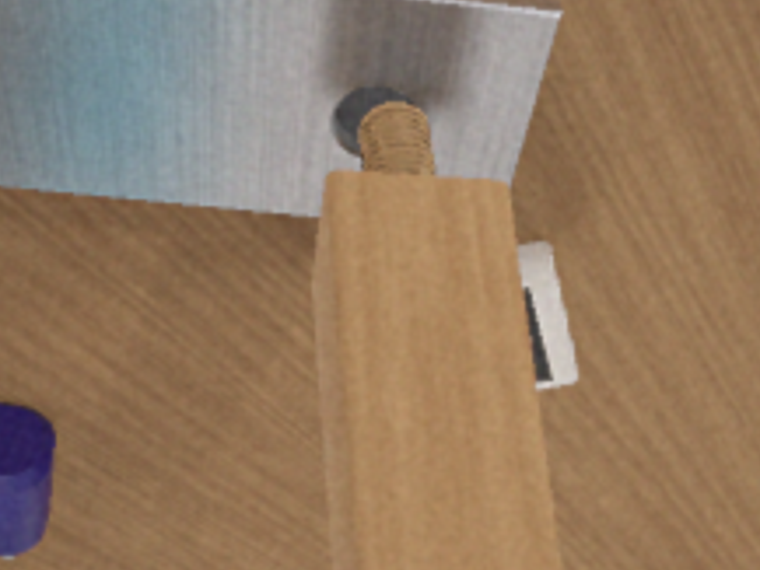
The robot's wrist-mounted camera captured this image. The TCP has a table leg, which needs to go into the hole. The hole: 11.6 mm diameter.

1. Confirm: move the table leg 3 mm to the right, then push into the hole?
No. That move goes the wrong way. Tilt the table leg's rear end 3.0 degrees to the left and 4.0 degrees nearer to the camera, pivoting on its leading end. Move the table leg 3 mm to the left. Then slide it straight in.
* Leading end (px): [394, 129]
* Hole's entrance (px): [376, 124]
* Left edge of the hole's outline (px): [334, 125]
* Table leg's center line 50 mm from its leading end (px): [426, 434]
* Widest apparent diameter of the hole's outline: 83 px
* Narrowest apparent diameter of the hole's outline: 68 px
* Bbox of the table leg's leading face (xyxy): [359, 101, 428, 155]
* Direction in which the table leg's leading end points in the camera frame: [-0.08, -0.85, 0.52]
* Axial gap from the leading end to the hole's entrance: 1 mm
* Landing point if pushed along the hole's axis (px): [394, 122]
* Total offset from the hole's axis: 3 mm
